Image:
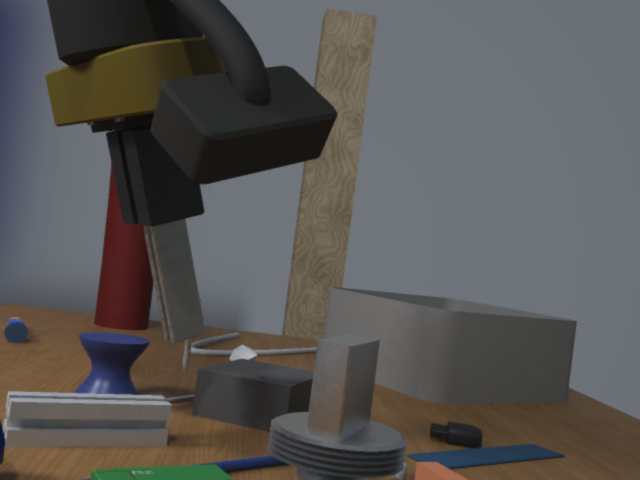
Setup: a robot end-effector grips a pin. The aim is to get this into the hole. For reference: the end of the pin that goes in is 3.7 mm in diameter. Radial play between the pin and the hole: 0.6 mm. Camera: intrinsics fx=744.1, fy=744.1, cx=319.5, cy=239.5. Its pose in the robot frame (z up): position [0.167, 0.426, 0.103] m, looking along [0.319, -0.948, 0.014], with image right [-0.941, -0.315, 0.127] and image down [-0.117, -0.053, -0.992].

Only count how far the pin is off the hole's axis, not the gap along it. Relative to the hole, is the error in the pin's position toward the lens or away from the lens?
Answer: Toward the lens
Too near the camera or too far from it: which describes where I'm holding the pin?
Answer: Too near the camera.
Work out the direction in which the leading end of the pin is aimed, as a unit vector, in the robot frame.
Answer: [-0.01, 0.00, -1.00]
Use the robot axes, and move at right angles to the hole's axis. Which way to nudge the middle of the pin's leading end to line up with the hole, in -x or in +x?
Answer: -x
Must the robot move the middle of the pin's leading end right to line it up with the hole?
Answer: yes
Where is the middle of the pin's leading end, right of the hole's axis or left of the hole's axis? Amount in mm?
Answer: 44.2 mm left
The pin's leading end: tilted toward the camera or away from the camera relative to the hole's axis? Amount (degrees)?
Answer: Unclear from this view: probably between 18° toward and 19° away. I'd look again from closer, or from another side.
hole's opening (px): (264, 377)
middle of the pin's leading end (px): (184, 372)
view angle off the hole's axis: 80°
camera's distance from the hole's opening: 43.6 cm
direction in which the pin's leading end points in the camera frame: [-0.12, 0.99, -0.02]
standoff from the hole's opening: 2.3 mm
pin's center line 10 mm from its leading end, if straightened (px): (186, 354)
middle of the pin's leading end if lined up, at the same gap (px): (265, 373)
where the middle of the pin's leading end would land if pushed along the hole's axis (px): (183, 377)
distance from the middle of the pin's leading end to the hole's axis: 50.7 mm
